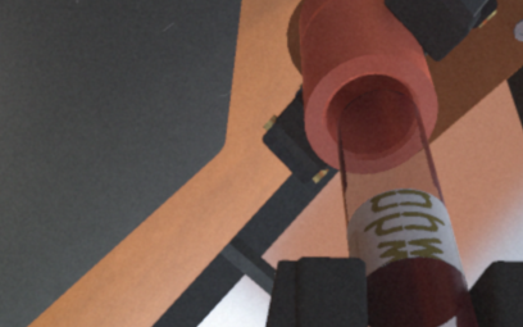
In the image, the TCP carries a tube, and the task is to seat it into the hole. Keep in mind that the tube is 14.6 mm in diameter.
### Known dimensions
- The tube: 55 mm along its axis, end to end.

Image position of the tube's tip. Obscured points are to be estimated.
(377, 126)

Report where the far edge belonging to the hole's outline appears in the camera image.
(377, 155)

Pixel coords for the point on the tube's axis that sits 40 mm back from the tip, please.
(409, 291)

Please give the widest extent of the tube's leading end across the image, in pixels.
79 px

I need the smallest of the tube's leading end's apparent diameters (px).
66 px

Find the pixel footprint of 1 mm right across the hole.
5.5

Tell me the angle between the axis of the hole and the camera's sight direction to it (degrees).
32°

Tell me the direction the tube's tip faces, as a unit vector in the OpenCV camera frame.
[0.00, -0.76, 0.65]

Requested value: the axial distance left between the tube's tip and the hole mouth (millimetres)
10 mm

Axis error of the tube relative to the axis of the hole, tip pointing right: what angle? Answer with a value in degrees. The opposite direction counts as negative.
0

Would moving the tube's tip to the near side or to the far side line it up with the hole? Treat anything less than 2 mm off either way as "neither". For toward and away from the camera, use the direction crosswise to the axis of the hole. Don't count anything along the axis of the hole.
Far side
